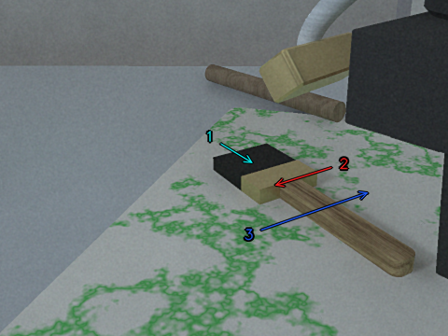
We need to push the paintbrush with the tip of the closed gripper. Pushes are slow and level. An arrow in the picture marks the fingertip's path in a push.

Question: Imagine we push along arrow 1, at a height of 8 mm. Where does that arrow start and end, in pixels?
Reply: From [220, 143] to [251, 162]

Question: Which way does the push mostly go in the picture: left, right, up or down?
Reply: right

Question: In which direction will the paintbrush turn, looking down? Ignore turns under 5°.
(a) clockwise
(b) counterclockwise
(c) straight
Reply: c
